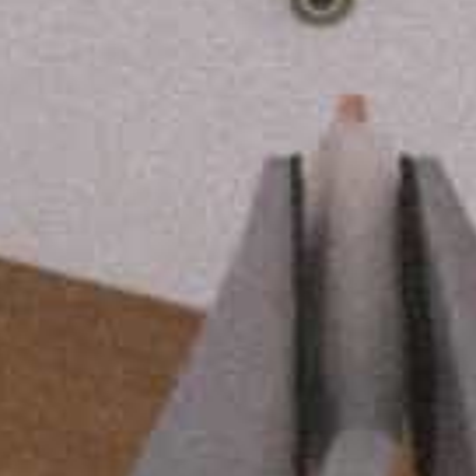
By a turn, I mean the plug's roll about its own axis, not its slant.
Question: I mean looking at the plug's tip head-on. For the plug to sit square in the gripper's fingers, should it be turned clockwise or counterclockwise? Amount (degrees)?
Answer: 11° clockwise
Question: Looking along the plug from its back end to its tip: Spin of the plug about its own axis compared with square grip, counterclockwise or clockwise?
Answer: Clockwise
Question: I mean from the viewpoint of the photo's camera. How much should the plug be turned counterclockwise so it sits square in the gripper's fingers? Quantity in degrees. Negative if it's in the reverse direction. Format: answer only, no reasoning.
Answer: 11
